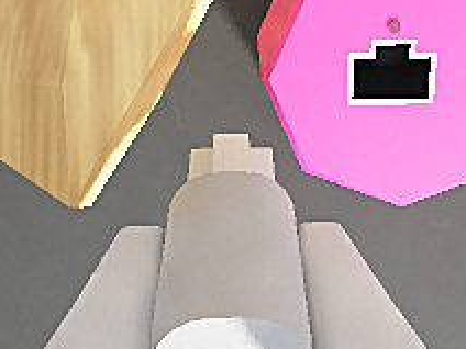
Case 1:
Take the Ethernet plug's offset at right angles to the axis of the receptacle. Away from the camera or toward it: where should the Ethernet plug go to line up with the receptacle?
Toward it
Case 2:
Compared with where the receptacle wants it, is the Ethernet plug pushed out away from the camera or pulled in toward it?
Pushed out
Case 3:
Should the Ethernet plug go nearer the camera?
Yes
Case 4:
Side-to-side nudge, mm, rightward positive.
26.1 mm
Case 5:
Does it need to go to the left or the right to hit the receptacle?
right
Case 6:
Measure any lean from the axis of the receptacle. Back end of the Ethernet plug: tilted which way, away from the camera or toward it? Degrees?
Toward the camera, 2°
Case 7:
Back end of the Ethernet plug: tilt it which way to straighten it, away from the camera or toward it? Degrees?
Away from the camera, 2°
